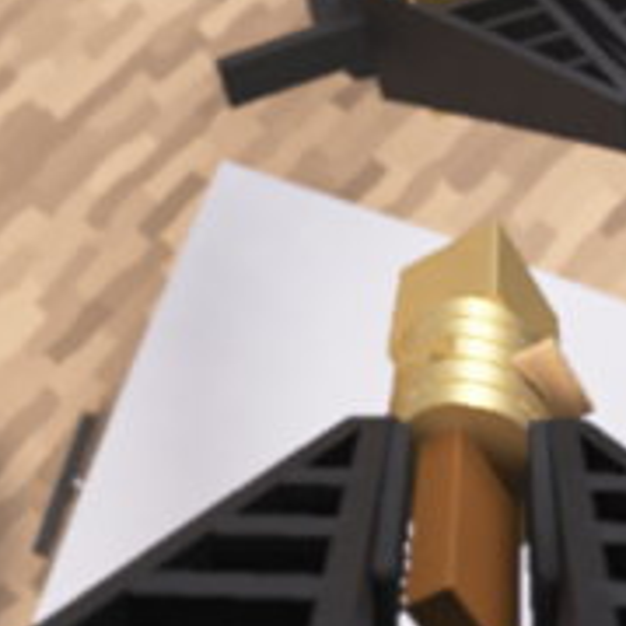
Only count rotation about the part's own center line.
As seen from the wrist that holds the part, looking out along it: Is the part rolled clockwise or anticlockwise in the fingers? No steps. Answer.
anticlockwise

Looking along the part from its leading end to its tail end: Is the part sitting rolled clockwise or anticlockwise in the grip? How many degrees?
32° clockwise

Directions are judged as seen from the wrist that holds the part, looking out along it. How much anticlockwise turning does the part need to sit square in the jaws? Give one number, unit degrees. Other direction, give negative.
-32

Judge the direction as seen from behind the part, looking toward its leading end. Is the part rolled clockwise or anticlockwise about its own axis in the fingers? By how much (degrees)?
32° anticlockwise
